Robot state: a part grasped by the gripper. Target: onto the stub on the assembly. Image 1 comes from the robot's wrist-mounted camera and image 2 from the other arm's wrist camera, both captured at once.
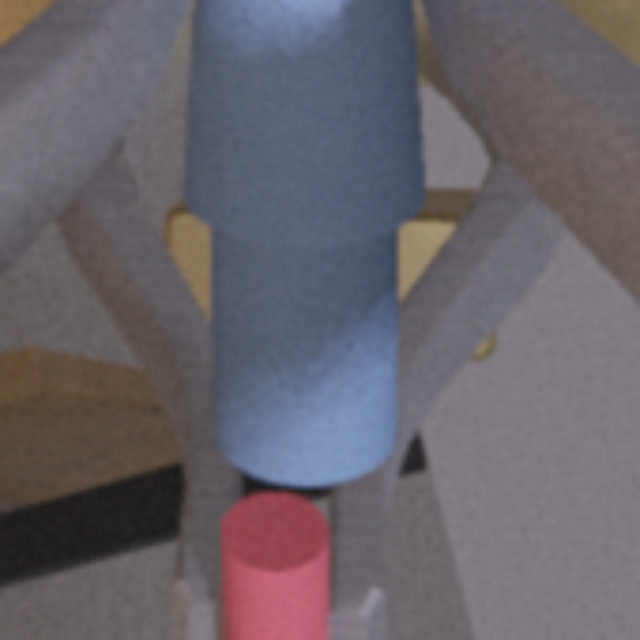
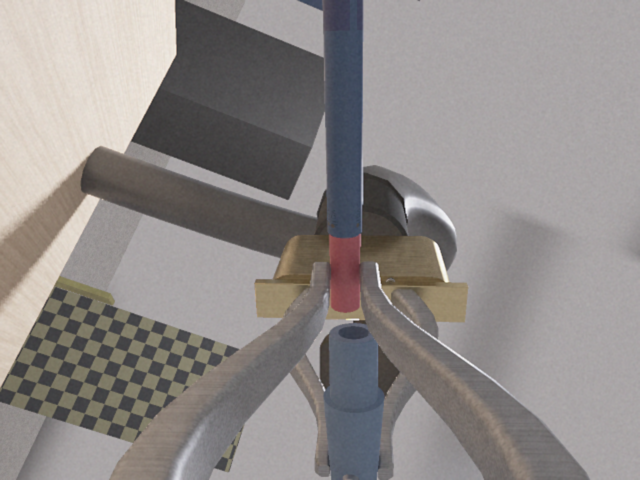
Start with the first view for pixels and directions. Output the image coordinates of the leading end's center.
(305, 433)
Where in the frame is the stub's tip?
(274, 531)
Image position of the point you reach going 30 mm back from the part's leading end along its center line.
(303, 102)
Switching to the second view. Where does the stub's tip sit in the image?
(345, 305)
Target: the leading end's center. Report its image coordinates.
(353, 332)
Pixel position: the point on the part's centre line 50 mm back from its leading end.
(353, 468)
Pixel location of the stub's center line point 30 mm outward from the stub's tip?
(345, 383)
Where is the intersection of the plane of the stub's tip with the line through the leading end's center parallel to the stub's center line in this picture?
(353, 309)
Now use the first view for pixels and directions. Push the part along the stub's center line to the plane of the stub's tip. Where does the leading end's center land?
(305, 512)
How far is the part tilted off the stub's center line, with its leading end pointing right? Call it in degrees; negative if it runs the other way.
0
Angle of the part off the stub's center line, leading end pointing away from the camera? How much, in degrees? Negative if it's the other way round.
-8
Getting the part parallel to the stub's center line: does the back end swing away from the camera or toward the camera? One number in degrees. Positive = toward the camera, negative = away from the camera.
8
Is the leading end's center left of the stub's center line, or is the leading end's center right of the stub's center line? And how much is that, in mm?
right, 2.7 mm
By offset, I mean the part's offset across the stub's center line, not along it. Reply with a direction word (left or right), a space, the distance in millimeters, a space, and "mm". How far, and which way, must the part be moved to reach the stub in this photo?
left 2.7 mm
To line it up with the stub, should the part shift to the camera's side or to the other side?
the camera's side
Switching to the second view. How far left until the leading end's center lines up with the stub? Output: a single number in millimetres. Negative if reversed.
2.6
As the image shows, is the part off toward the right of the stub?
Yes
